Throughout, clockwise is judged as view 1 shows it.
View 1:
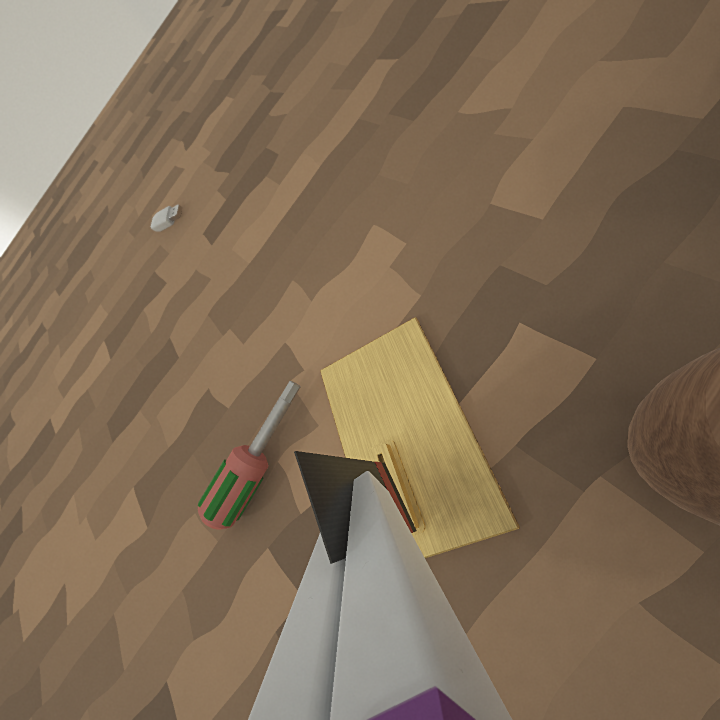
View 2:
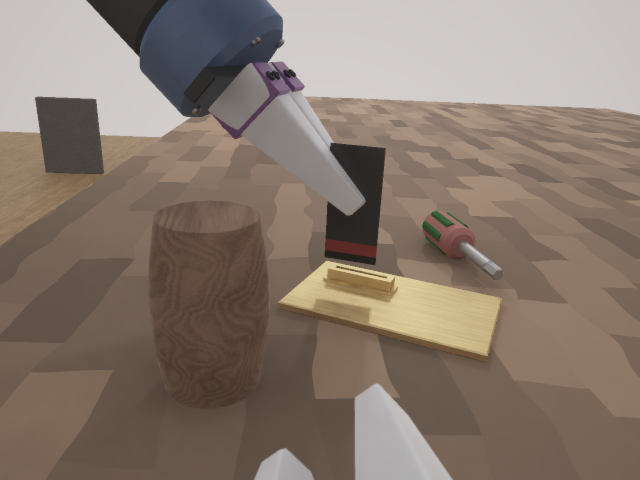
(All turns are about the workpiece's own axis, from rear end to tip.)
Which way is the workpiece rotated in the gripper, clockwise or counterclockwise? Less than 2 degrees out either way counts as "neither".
Clockwise
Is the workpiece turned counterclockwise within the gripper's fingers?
No
